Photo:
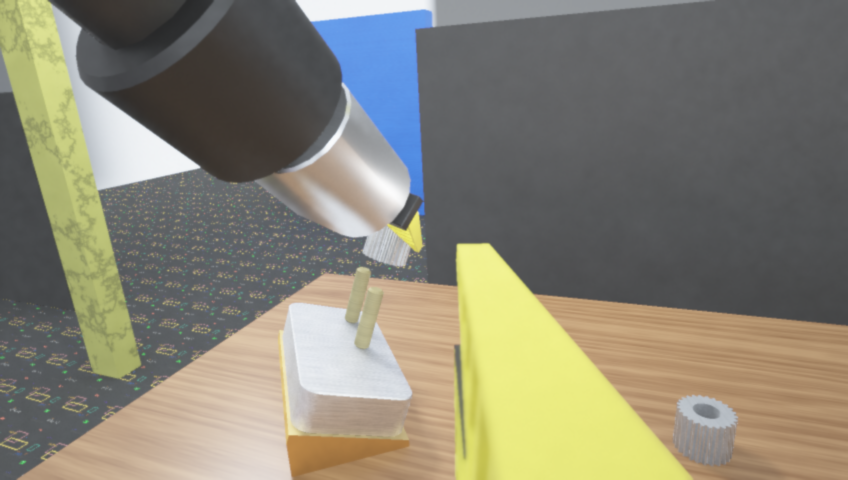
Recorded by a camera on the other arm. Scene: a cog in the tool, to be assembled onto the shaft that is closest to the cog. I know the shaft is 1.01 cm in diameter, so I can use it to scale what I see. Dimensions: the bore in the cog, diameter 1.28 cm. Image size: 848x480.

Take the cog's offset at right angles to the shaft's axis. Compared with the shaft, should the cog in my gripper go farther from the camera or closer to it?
It should go closer to the camera.

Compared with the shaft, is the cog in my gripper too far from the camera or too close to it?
It's too far from the camera.

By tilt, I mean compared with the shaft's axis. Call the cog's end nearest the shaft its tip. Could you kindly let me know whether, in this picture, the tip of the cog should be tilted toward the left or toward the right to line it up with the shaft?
The tip should be tilted toward the right.

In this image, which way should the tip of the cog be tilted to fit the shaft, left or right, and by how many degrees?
Right, 3 degrees

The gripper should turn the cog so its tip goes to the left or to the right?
So the tip goes to the right.

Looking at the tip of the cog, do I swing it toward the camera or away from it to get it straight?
Away

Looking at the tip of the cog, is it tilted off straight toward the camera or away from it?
Toward

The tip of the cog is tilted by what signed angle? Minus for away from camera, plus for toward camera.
+2°
